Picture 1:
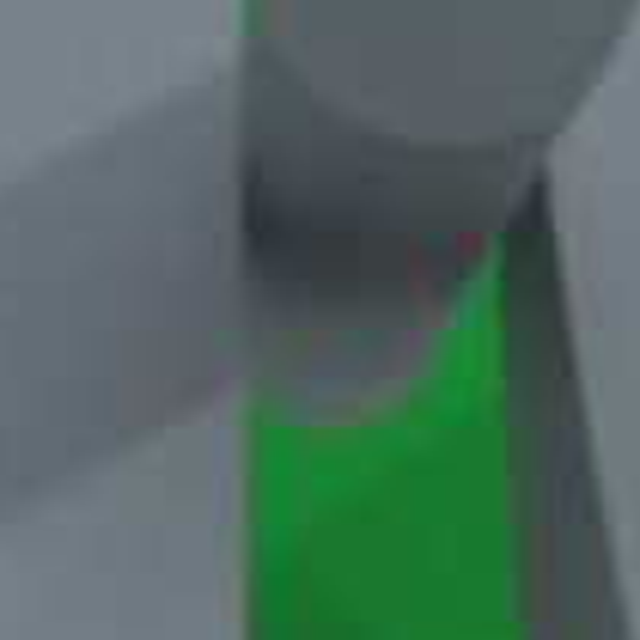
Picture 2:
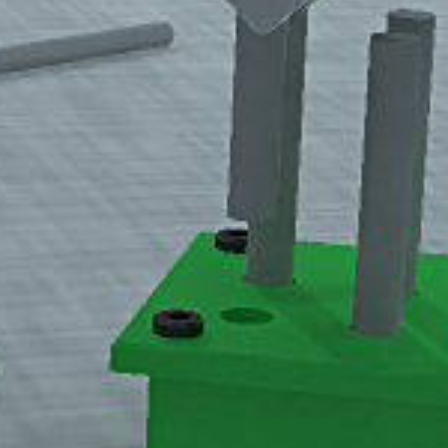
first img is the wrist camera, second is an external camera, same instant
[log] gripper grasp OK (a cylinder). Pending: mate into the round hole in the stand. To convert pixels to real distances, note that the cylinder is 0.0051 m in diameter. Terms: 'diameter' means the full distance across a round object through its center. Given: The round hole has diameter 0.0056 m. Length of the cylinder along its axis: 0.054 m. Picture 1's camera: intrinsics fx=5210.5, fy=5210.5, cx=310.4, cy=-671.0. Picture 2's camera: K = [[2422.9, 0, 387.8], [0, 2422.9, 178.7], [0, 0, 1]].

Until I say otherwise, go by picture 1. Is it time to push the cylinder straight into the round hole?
Yes. It's lined up and straight, so push it straight in.
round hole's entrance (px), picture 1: (327, 310)
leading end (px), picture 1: (340, 277)
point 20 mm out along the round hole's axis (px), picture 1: (349, 241)
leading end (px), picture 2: (252, 215)
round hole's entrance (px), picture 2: (246, 316)
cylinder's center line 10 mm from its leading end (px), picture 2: (257, 118)
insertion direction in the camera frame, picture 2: [-0.06, 0.97, 0.24]
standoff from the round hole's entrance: 11 mm
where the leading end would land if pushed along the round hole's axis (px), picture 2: (246, 316)
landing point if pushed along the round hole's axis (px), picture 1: (329, 310)
